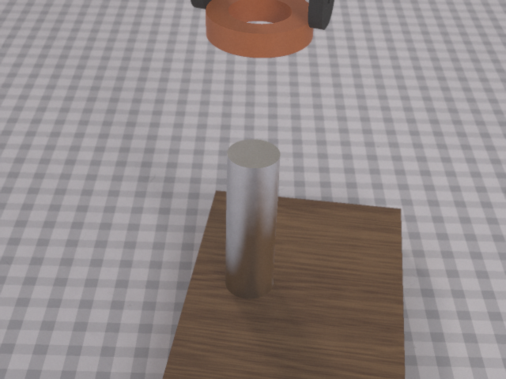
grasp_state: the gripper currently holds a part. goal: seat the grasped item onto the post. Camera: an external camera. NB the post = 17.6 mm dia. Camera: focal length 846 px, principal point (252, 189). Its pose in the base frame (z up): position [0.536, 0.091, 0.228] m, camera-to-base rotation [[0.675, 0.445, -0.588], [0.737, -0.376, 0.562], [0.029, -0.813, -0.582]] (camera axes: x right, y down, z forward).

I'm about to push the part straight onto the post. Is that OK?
Yes. It's lined up and straight, so slide it straight on.

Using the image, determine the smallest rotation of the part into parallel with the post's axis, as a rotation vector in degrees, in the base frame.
[0, 0, 0]

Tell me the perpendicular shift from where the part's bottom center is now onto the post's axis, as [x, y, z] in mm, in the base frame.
[-0.1, -0.5, 0.0]

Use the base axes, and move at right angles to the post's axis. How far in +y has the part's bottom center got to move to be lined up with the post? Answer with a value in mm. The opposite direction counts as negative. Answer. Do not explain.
-0.5
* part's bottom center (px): (259, 34)
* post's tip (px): (253, 153)
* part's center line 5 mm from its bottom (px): (259, 18)
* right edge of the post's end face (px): (280, 154)
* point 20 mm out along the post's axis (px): (255, 100)

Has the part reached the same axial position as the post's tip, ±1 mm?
no
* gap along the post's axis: 42.6 mm
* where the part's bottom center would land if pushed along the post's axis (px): (255, 152)
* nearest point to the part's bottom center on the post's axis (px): (257, 34)
